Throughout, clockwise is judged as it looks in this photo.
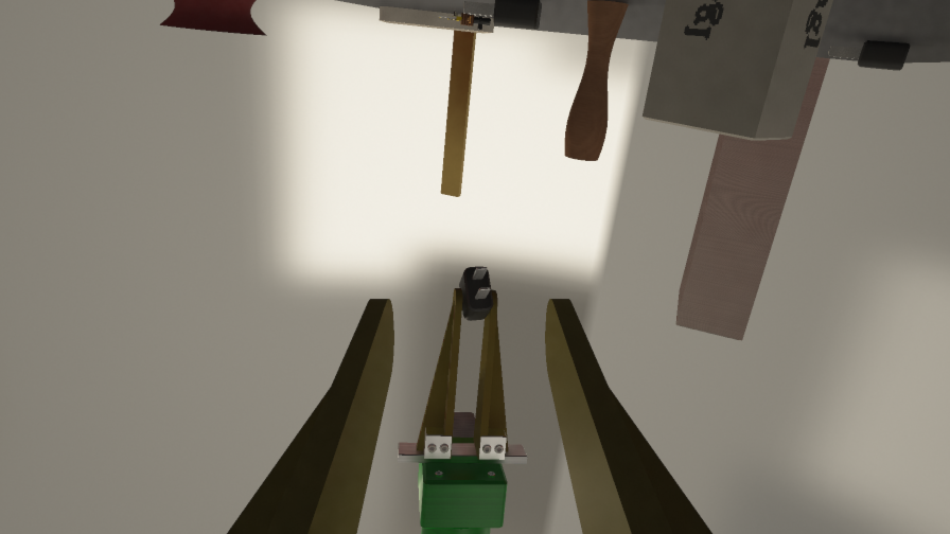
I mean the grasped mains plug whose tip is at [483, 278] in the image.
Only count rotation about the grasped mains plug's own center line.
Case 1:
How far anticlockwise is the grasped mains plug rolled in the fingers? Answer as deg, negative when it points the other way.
8.2

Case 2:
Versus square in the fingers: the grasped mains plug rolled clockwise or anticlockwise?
anticlockwise
